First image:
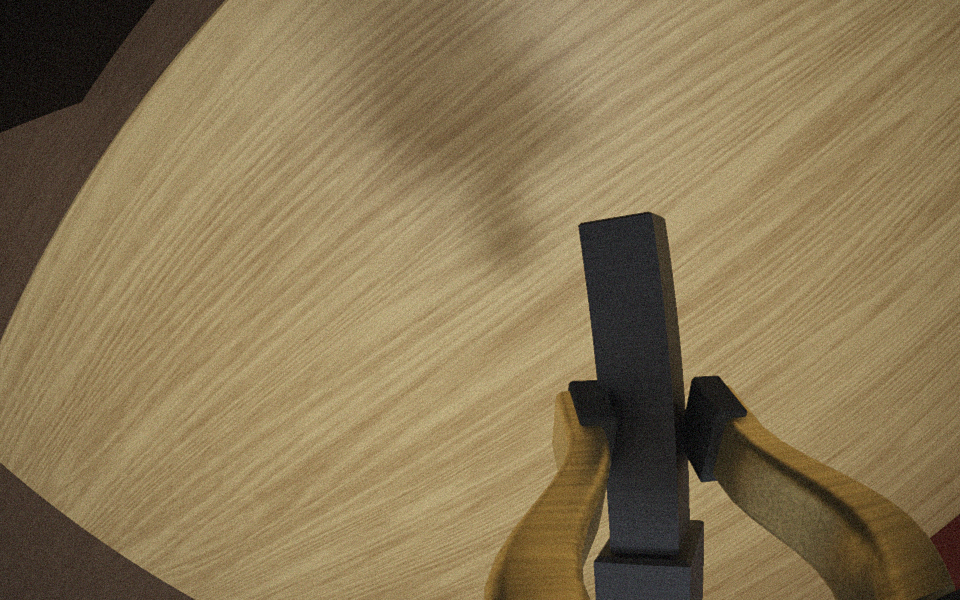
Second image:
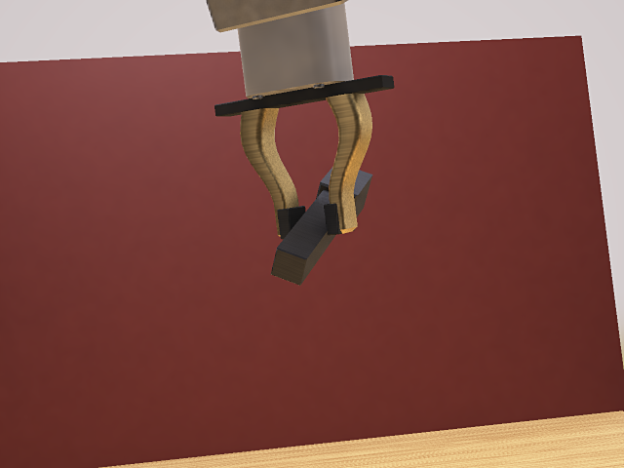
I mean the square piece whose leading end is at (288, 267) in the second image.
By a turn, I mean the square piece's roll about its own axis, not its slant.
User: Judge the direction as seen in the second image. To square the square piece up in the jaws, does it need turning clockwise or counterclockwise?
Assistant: Counterclockwise
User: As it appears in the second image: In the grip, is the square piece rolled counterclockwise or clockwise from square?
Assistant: Clockwise
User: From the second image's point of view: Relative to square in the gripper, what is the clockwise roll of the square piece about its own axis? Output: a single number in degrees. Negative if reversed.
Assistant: 30
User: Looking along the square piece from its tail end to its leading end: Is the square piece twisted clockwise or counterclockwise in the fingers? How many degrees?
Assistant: Counterclockwise, 30 degrees
